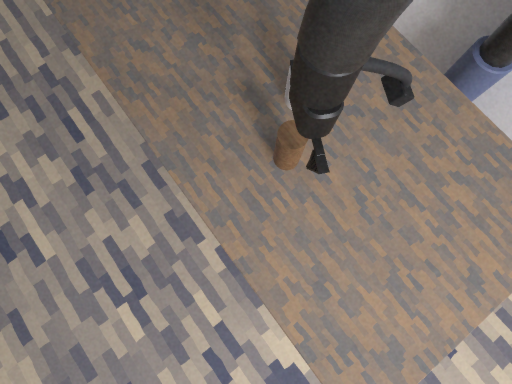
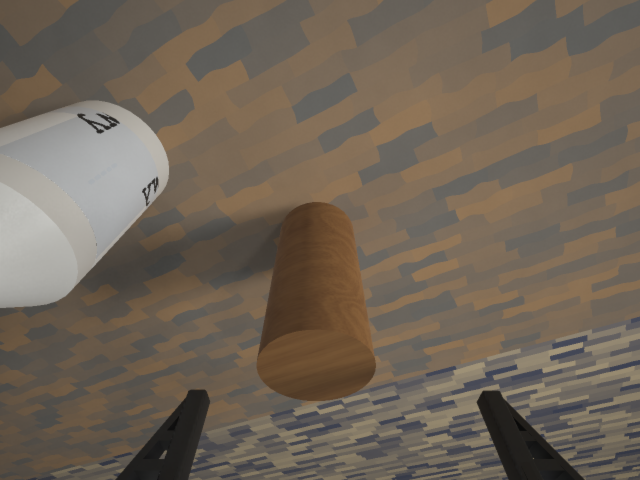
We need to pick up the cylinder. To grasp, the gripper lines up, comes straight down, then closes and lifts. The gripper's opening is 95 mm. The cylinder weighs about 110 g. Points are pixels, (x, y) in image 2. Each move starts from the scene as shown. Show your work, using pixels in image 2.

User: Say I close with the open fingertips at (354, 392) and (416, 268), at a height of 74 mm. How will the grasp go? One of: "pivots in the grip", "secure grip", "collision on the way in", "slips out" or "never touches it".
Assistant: Way in: clear.
Between the pads: nothing. They close 7 mm to the side of it.
Answer: never touches it

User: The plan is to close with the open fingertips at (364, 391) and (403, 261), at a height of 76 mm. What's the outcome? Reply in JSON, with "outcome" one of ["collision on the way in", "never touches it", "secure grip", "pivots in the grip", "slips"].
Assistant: Way in: clear.
Between the pads: nothing. They close 5 mm to the side of it.
Answer: {"outcome": "never touches it"}

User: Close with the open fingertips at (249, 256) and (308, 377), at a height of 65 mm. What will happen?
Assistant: Way in: clear.
The fingers overlap it by 34 mm from their tips.
They meet a corner or a slope.
That's too steep for friction to hold.
Answer: It slips out as the fingers close.
